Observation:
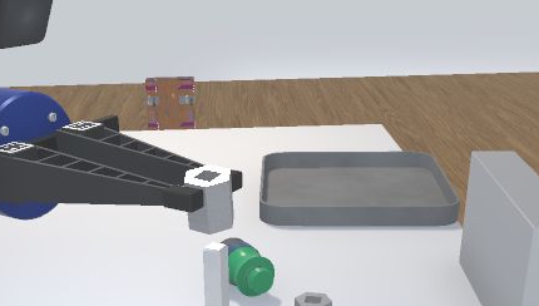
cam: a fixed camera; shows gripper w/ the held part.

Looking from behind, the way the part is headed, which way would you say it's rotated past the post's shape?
Clockwise.

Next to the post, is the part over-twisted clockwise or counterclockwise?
clockwise

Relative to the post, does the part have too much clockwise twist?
Yes.

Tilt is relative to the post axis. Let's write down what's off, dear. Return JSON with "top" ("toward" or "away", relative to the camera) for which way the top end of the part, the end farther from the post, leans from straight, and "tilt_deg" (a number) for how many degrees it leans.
{"top": "toward", "tilt_deg": 7}

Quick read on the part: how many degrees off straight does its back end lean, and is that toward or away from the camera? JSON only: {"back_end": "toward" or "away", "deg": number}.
{"back_end": "toward", "deg": 7}

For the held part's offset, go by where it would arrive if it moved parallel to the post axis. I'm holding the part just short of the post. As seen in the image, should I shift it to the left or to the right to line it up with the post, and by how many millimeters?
To the right, 1.3 mm

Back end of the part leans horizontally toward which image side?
Left

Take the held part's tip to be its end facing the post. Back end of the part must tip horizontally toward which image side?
Right

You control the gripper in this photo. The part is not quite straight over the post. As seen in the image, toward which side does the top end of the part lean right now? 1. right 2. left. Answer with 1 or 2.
2

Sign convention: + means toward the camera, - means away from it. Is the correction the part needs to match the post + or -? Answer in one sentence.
The correction is -.

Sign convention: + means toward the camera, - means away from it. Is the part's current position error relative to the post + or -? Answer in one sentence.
The error is +.
